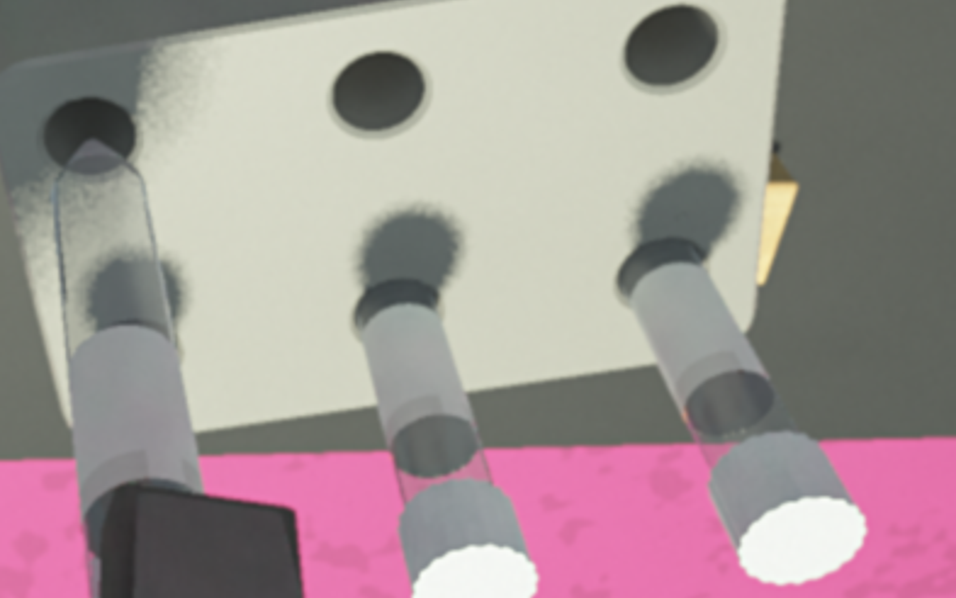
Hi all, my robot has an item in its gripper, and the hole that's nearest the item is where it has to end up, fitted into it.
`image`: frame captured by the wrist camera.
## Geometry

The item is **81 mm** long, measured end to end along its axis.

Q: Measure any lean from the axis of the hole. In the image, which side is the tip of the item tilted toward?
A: Left
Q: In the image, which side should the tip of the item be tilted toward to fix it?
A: Right
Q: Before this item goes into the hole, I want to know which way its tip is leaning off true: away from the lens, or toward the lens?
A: Away from the lens
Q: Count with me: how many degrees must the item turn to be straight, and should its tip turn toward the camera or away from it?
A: 2 degrees, toward the camera.
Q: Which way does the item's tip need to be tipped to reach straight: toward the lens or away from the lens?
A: Toward the lens, by 2°.
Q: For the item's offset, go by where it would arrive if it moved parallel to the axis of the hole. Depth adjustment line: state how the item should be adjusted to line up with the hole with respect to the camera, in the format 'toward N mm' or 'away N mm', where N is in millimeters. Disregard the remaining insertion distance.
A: away 1.3 mm
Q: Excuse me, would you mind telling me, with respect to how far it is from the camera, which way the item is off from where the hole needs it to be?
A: Too near the camera
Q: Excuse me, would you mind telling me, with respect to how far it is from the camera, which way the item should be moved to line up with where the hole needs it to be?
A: Farther from the camera
